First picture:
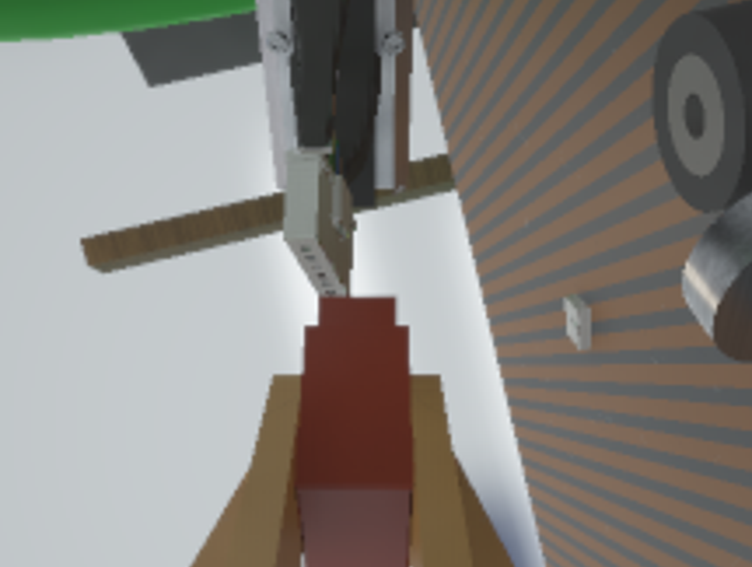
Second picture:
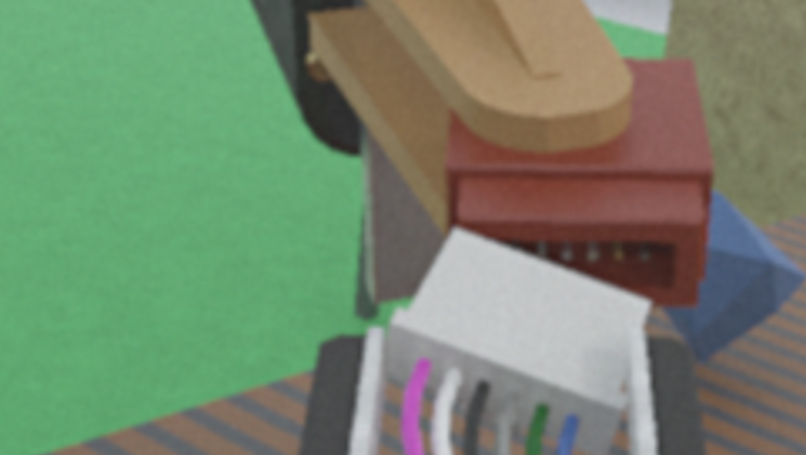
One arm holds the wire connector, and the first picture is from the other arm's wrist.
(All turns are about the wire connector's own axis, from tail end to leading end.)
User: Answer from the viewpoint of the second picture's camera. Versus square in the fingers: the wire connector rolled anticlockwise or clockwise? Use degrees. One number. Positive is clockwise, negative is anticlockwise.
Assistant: 14
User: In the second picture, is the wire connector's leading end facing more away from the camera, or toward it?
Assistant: Away
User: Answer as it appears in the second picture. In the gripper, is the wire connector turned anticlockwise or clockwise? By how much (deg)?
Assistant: Clockwise, 14 degrees
